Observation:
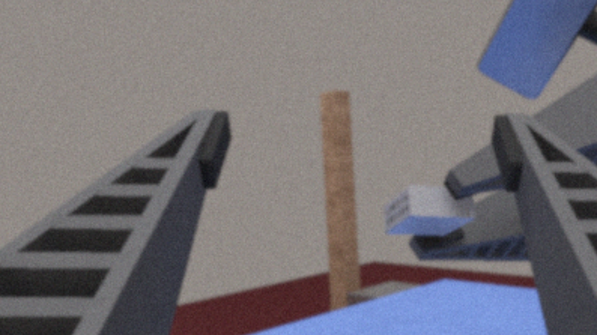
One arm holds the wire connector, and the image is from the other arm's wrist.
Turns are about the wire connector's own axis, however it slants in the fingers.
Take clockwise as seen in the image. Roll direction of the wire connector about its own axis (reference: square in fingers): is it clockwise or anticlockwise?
clockwise
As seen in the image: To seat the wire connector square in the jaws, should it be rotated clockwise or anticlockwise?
anticlockwise
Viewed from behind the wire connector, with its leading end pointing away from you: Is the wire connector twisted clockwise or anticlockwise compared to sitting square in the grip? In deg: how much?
21.9 degrees anticlockwise
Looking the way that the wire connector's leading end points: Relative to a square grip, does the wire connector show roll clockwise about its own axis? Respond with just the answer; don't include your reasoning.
no
